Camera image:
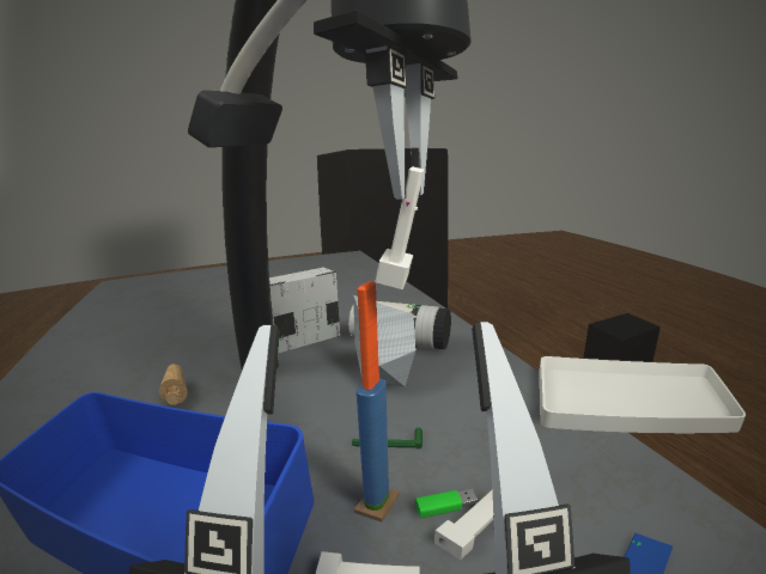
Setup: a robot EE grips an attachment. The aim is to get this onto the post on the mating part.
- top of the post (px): [366, 283]
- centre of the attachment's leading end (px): [392, 278]
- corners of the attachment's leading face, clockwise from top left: [382, 268], [408, 275], [402, 290], [374, 282]
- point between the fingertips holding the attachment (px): [409, 196]
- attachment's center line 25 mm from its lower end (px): [402, 234]
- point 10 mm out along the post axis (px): [365, 265]
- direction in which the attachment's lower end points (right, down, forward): [-0.20, 0.90, 0.38]
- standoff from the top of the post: 2.6 mm
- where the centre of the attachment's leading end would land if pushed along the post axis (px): [392, 283]
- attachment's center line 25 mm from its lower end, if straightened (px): [391, 232]
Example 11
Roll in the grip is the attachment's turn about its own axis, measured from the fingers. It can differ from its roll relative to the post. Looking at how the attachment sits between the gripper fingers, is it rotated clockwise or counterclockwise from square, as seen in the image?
Counterclockwise
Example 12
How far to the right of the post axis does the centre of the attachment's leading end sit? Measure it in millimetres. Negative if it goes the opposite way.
13.7
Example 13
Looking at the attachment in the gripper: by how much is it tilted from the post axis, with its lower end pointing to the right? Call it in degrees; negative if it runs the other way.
-13
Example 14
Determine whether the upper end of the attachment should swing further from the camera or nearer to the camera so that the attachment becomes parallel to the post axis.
further
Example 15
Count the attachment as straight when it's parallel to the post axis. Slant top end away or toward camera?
away
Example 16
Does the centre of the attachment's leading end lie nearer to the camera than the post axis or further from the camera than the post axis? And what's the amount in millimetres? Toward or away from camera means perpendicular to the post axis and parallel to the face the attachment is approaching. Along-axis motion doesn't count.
Can't tell exactly from this view: probably between 3.0 mm nearer and 6.0 mm further. I'd look again from closer, or from another side.
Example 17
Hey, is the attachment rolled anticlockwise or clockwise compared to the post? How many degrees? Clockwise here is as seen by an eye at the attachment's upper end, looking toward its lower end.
15° anticlockwise
